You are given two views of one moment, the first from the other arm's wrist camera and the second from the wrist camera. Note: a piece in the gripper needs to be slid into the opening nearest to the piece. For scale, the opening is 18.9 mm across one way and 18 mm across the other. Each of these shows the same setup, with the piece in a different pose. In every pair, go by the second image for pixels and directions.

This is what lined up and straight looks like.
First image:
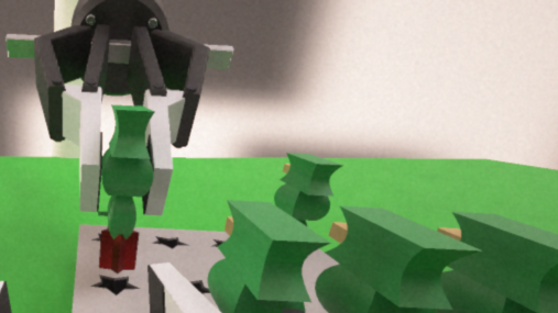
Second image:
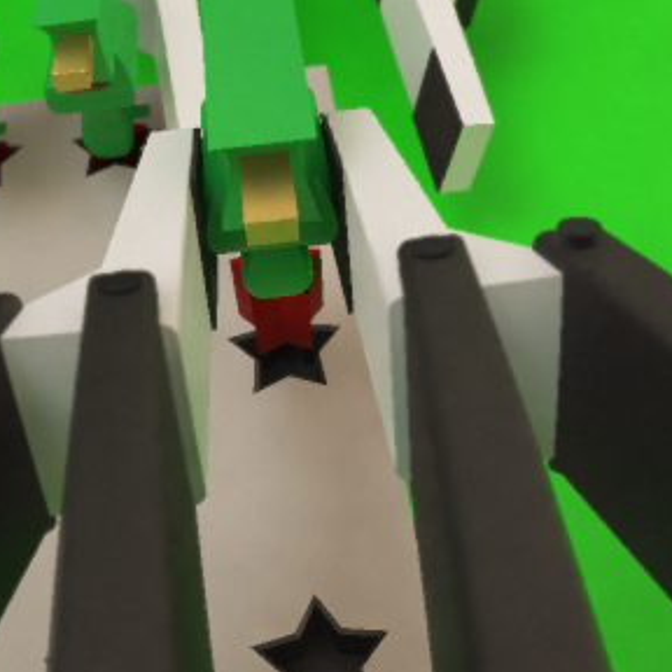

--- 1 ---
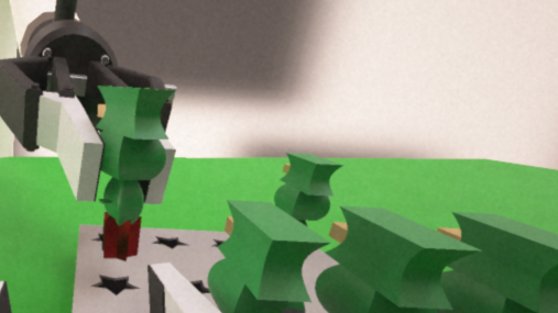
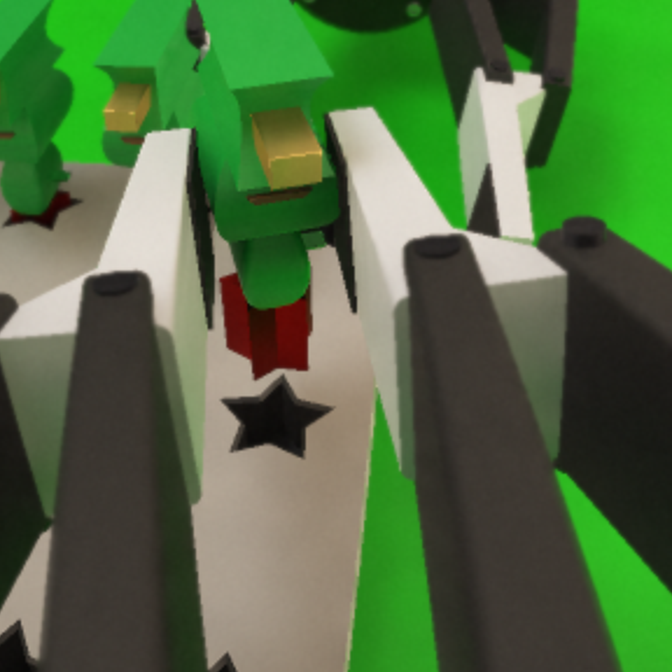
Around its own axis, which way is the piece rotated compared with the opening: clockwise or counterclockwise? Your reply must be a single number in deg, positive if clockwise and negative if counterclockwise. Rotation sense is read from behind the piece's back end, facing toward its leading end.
-21
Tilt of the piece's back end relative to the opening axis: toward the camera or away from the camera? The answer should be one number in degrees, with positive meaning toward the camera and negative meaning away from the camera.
0
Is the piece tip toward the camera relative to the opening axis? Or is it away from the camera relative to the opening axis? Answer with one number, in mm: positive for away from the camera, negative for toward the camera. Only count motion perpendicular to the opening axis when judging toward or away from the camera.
+2.6
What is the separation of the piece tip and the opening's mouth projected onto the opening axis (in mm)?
14.7 mm

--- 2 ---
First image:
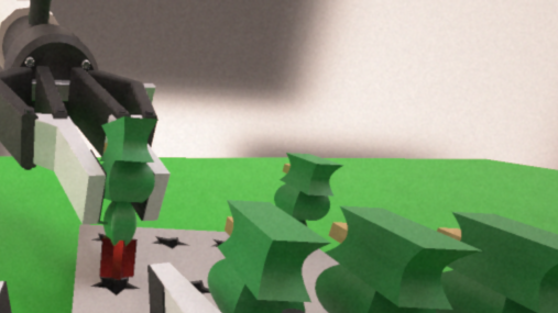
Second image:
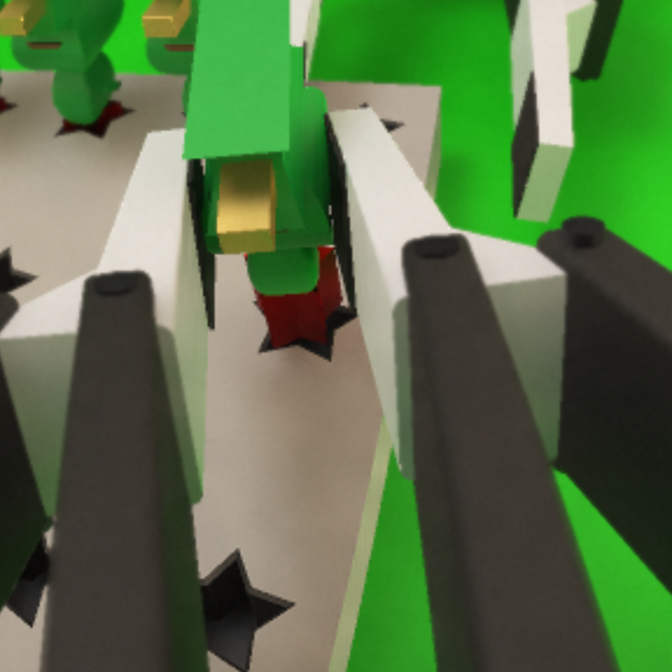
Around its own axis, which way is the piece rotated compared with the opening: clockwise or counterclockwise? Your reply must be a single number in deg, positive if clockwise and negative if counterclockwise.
-11
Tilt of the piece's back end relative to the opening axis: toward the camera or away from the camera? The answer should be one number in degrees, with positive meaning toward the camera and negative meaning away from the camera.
+10
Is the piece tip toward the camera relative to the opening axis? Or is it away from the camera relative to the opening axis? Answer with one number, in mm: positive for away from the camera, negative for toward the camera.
-2.1
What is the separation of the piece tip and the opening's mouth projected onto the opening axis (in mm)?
3.1 mm

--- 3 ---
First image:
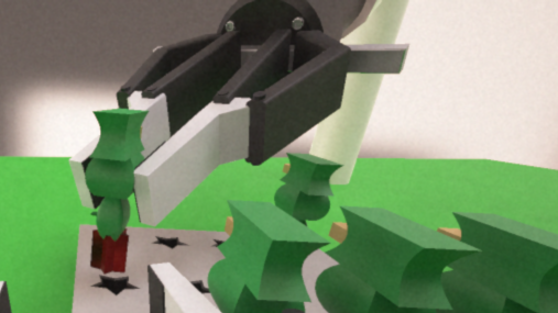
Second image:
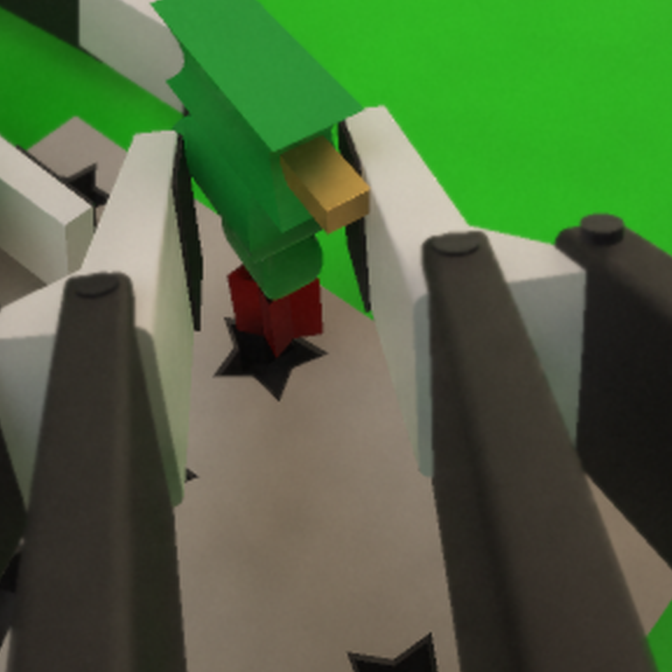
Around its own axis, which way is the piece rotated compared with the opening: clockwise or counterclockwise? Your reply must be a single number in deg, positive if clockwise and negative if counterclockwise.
+17
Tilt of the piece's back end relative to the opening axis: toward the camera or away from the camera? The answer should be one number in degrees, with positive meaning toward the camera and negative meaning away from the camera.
+1
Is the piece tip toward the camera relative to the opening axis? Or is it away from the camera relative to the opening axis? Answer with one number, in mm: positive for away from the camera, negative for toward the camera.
+1.0
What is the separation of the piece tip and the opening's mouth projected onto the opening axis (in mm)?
6.9 mm

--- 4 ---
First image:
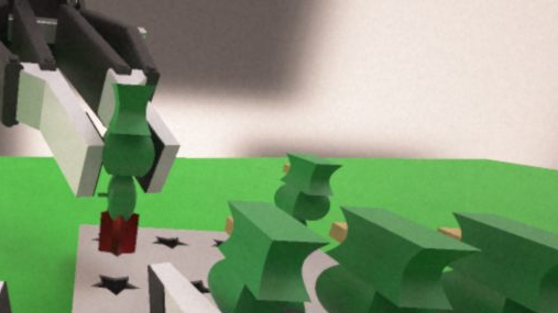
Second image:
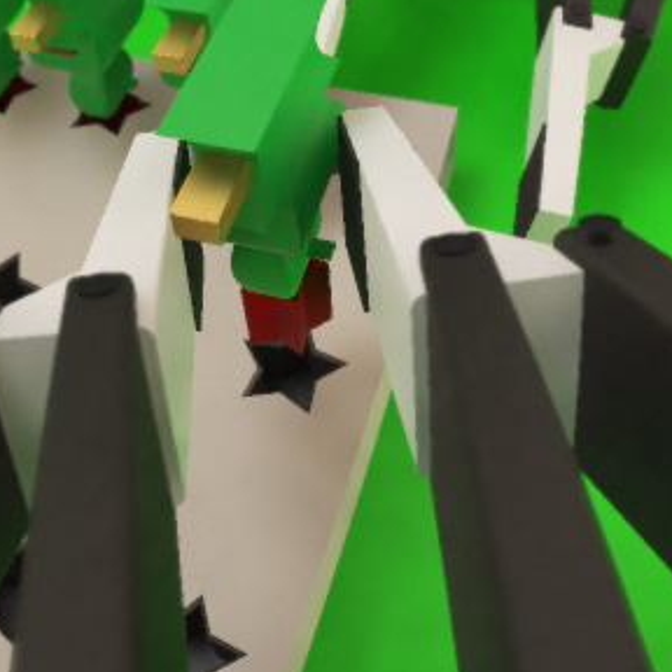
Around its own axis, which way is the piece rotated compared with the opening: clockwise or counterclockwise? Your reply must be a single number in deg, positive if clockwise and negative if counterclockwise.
0
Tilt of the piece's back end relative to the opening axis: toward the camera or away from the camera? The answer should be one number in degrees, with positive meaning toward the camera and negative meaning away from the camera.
0
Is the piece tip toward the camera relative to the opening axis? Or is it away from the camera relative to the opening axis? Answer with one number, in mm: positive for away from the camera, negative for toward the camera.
-0.5
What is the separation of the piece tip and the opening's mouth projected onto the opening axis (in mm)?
15.6 mm

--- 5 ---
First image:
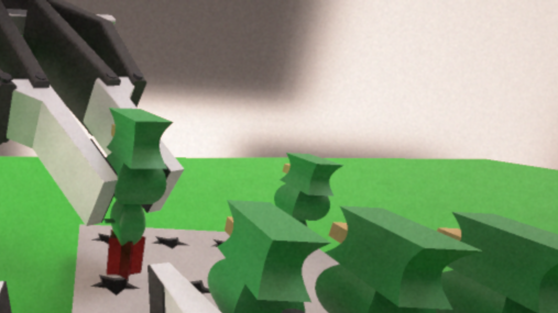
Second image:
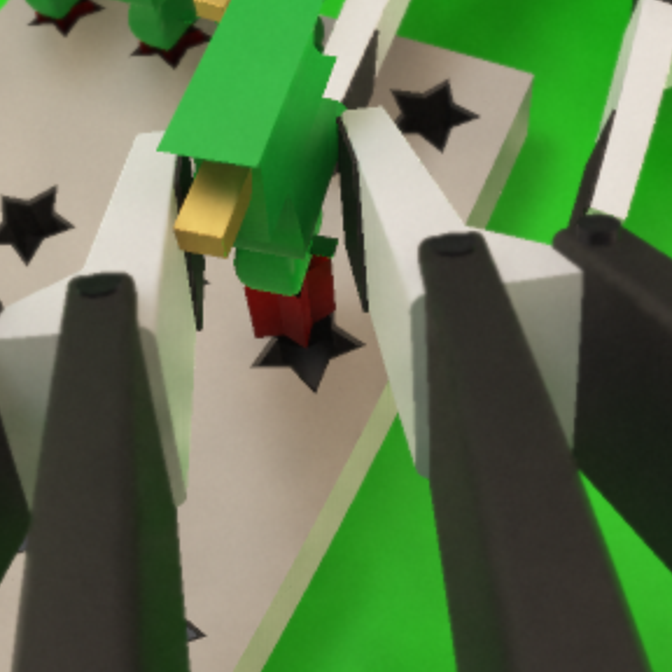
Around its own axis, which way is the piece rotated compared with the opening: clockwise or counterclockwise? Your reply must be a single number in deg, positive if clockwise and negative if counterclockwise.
-12
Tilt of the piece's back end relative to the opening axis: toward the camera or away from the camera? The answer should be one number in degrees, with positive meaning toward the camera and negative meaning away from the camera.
-2
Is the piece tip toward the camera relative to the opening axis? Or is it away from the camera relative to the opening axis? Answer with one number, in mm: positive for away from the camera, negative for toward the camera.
+2.1
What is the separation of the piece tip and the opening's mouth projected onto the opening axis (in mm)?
6.4 mm
